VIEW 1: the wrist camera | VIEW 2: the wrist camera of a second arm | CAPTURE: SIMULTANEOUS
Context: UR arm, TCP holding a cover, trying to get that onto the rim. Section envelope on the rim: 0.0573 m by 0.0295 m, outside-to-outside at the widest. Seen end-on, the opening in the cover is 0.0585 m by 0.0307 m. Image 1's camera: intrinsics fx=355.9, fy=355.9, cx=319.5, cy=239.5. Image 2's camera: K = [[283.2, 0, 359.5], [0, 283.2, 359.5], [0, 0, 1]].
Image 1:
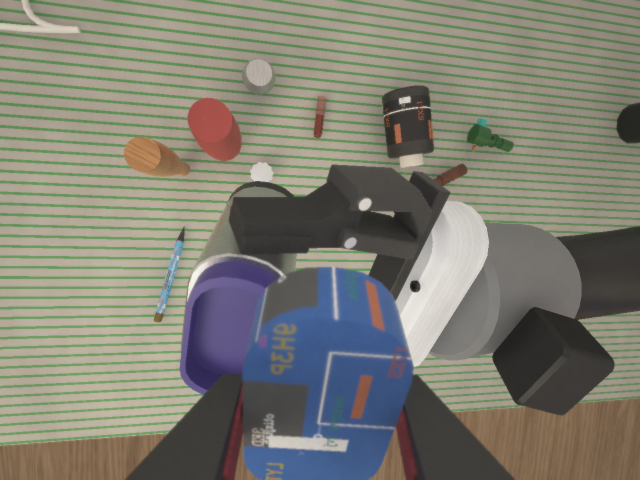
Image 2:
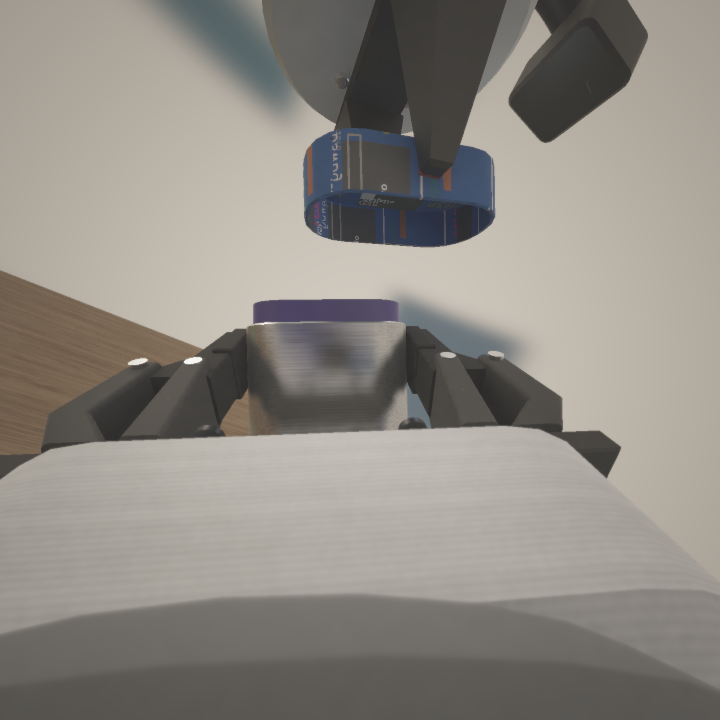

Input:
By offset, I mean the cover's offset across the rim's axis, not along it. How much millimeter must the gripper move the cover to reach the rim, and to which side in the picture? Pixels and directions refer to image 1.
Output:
26.5 mm to the left
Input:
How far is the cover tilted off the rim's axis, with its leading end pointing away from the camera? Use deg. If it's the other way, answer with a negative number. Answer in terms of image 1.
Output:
0
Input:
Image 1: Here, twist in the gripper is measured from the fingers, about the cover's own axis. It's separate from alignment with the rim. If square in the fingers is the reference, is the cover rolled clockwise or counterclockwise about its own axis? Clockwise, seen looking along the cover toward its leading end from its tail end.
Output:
clockwise
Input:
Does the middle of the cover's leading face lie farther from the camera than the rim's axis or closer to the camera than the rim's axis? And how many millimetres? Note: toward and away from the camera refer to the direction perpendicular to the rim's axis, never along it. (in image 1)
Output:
closer, 22.6 mm
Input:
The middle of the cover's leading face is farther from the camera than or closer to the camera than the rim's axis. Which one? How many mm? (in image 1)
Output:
closer, 22.6 mm
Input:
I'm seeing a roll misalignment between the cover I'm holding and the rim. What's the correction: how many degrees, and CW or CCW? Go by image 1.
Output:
10° CW
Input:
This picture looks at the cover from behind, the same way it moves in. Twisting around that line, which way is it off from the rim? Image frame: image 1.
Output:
Counterclockwise.
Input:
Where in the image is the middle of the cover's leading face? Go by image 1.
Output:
(319, 364)
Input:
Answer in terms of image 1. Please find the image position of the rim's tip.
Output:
(228, 346)
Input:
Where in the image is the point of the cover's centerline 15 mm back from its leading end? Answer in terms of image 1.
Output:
(319, 420)
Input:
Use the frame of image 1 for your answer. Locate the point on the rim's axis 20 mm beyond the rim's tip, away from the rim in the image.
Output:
(212, 401)
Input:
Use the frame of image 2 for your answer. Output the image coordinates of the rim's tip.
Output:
(327, 306)
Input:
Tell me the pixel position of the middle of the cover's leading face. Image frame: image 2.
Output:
(399, 225)
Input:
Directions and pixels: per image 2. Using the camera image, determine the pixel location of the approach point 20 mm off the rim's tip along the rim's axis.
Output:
(326, 256)
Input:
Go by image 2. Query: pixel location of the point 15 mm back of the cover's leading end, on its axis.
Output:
(399, 178)
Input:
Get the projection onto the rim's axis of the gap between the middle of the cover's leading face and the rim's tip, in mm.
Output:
21.7 mm
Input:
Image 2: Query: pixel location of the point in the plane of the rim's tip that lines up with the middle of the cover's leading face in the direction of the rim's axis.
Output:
(401, 292)
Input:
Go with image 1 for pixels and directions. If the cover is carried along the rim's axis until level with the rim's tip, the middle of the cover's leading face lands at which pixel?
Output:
(319, 306)
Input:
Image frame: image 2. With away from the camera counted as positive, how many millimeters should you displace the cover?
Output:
22.6 mm
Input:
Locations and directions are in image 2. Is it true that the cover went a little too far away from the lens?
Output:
No
